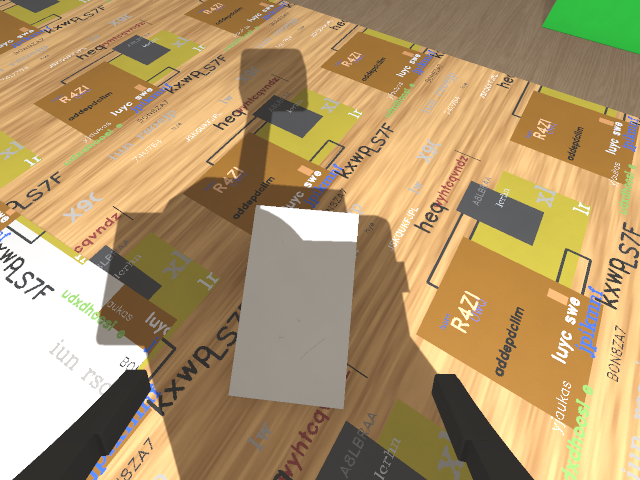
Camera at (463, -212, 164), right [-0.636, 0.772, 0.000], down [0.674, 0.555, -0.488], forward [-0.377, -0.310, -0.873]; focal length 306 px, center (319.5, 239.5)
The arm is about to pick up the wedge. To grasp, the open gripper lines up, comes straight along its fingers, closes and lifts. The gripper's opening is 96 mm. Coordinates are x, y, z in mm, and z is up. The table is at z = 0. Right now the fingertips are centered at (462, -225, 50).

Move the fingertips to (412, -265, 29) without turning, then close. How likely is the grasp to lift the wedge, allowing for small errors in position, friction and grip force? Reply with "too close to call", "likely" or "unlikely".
too close to call

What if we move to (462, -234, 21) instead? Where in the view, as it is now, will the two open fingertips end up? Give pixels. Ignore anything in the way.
(169, 371) and (392, 374)
